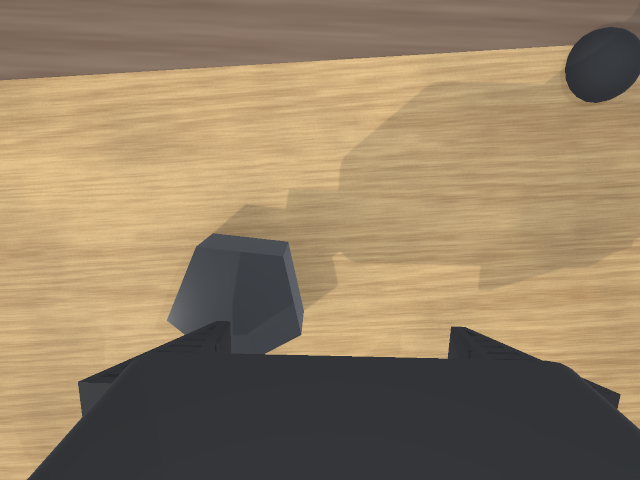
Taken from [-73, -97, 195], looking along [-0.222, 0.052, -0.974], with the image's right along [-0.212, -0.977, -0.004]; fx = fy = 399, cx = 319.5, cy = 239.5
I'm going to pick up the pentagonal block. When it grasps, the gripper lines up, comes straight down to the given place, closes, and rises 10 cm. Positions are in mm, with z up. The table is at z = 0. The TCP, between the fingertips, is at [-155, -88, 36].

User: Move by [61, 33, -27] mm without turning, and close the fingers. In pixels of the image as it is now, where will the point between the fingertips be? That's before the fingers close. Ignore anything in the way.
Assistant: [242, 210]

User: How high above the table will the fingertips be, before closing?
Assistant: 9 mm

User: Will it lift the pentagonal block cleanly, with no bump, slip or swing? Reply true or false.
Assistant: false
